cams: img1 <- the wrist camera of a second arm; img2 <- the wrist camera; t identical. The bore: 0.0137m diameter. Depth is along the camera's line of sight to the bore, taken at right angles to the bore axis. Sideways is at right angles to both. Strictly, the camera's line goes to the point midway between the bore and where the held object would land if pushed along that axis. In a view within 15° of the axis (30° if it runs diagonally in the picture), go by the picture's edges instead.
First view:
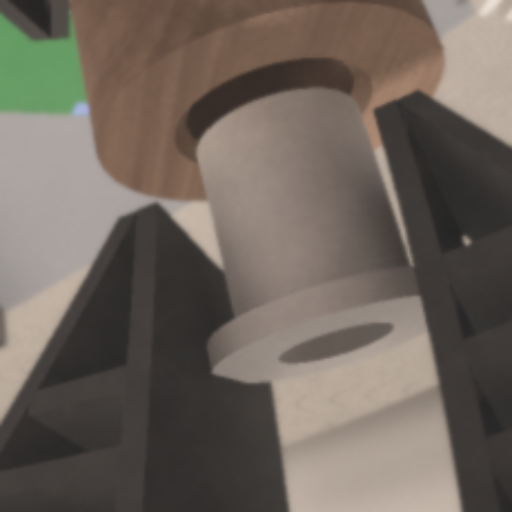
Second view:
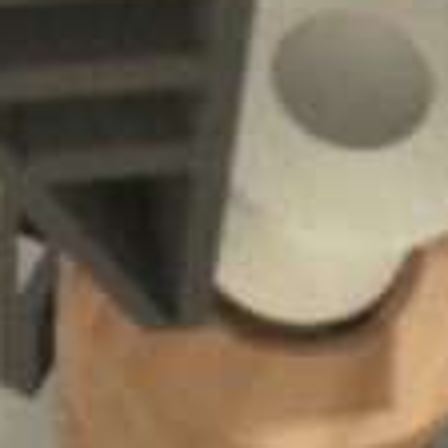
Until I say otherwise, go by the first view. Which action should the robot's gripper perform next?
It's lined up and straight, so push it straight in.
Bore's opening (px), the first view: (275, 118)
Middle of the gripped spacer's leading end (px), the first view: (279, 135)
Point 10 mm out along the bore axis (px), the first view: (308, 235)
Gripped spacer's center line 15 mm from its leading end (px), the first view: (330, 320)
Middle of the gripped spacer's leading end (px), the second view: (298, 221)
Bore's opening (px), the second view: (296, 232)
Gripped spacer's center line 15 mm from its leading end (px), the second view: (346, 96)
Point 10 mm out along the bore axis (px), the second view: (325, 155)
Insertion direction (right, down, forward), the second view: [0.00, 0.34, 0.94]
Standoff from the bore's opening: 2 mm
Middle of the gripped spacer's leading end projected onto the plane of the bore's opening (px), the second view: (294, 232)
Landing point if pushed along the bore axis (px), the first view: (273, 118)
